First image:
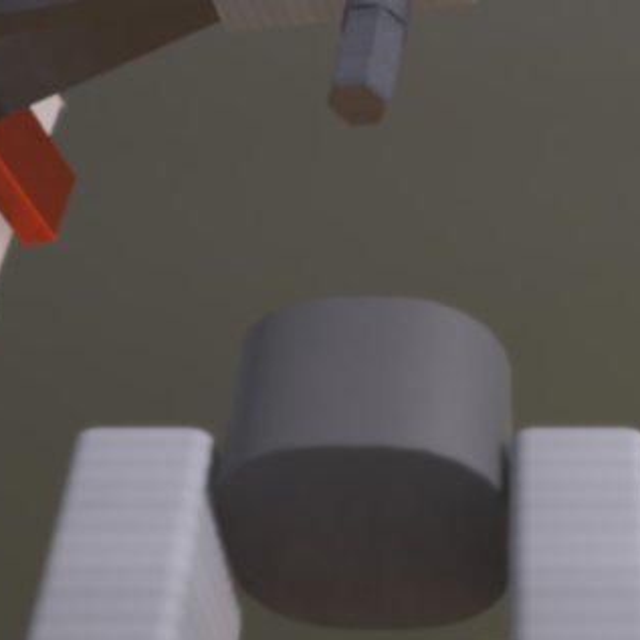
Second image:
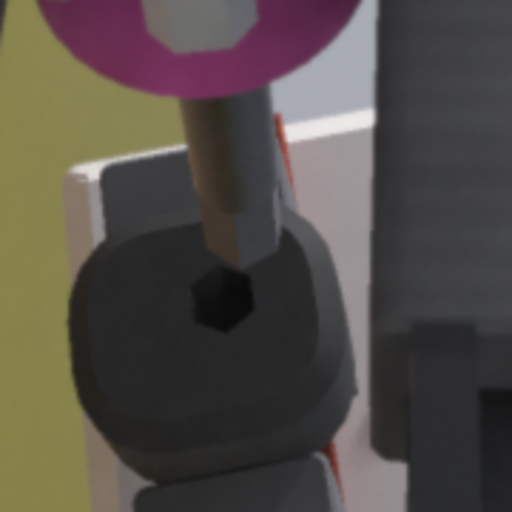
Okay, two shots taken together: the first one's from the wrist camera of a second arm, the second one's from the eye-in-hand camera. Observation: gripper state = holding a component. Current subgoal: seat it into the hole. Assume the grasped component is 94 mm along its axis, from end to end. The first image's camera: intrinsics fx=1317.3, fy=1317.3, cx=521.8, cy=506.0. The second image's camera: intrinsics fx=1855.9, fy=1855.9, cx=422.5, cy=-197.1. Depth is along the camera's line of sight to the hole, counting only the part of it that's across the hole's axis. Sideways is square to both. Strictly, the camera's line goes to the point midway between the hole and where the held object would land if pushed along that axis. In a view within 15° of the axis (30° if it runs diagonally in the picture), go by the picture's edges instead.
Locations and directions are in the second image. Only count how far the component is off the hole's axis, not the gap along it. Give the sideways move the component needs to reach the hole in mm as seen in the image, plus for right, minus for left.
-4 mm
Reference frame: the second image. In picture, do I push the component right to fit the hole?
No
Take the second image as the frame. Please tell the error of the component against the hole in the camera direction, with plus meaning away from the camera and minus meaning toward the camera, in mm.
-5 mm
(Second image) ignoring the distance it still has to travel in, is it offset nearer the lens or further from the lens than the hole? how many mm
nearer the lens, 5 mm
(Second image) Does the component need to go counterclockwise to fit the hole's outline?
Yes
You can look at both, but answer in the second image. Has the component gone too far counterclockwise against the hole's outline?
No
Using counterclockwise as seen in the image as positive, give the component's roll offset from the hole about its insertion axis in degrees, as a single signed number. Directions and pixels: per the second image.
-11
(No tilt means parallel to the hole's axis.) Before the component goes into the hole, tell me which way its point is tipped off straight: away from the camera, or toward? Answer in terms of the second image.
Toward
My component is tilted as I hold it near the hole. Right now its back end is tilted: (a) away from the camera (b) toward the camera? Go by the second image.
a
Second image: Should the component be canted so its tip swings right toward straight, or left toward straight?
Right
